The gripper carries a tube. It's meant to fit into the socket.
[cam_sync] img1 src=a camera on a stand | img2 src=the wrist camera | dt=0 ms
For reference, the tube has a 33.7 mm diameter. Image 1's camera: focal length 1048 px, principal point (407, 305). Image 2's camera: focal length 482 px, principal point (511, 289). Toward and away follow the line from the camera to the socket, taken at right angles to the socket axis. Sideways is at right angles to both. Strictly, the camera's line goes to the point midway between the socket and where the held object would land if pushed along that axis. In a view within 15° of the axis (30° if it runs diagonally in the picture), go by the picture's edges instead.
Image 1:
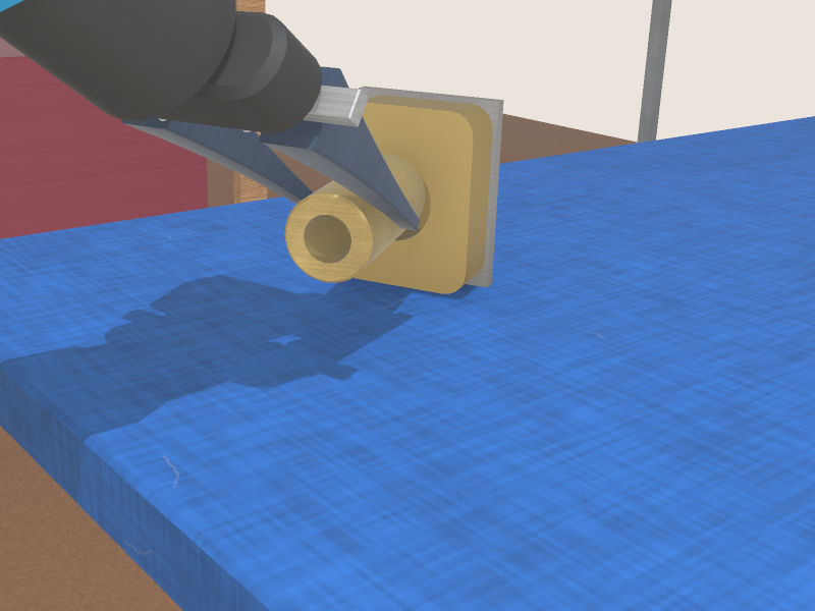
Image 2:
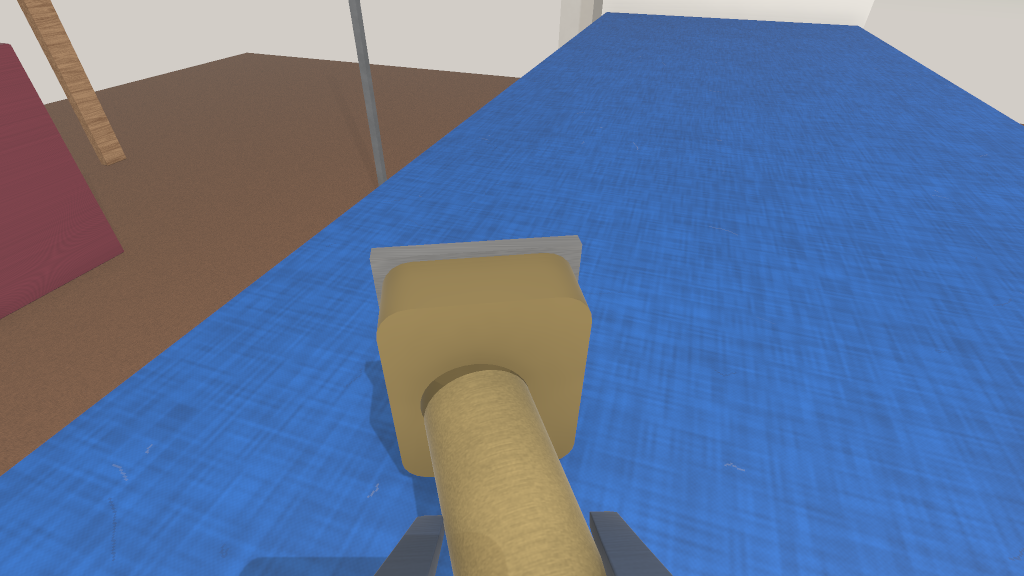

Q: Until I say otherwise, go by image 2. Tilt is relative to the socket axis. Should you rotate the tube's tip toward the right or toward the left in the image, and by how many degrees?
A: Toward the right, 9°
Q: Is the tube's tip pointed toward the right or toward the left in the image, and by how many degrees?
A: Toward the left, 9°
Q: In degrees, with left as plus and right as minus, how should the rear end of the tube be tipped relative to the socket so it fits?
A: +9°
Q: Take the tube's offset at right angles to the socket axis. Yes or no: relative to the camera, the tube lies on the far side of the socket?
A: No
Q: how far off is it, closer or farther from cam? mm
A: closer, 5 mm
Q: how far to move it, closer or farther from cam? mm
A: farther, 5 mm
